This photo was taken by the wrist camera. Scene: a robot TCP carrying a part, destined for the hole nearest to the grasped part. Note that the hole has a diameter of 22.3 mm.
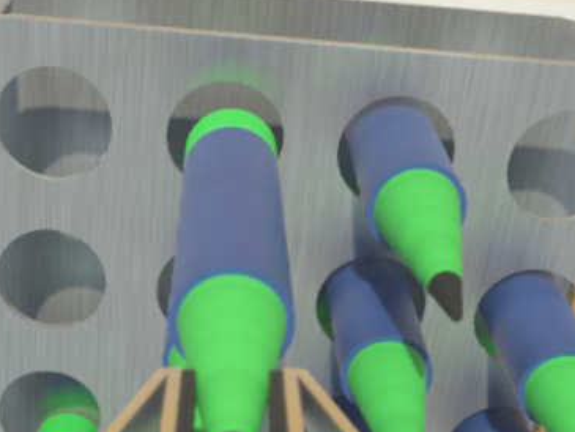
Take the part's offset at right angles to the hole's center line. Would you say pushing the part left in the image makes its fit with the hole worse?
No
